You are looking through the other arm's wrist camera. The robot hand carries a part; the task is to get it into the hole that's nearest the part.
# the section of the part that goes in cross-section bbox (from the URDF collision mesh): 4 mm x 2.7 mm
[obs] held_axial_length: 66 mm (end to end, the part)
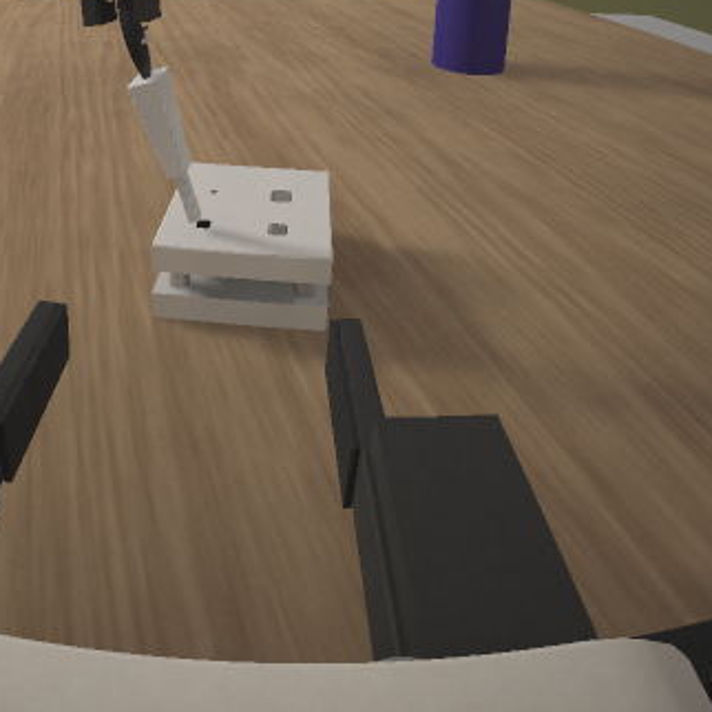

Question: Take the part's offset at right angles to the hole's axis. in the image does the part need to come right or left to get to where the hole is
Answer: right
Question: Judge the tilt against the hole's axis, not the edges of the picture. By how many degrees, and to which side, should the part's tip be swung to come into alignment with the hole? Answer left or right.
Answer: 18 degrees, left
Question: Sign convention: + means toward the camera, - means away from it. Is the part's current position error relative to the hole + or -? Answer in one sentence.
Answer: The error is +.
